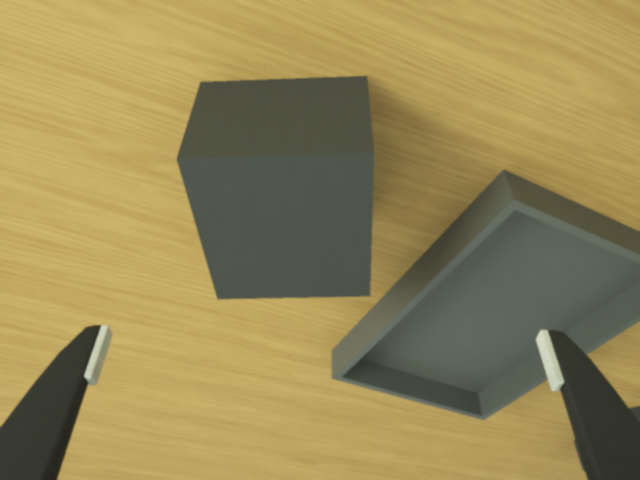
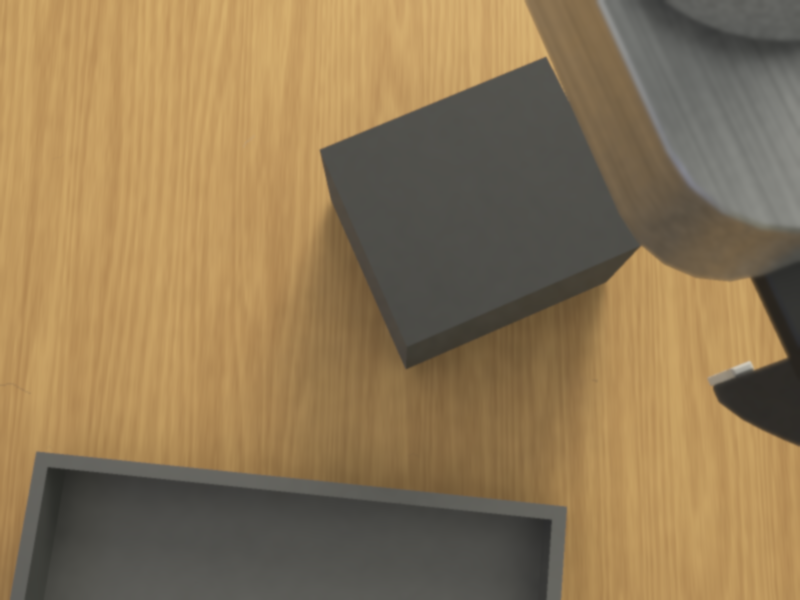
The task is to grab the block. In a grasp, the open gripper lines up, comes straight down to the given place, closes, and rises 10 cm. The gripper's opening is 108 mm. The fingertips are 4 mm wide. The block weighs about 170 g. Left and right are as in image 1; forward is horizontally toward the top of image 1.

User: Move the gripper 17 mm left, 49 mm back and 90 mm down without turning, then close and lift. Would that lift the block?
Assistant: Yes

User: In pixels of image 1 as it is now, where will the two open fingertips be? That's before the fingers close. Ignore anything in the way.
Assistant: (160, 221) and (412, 223)
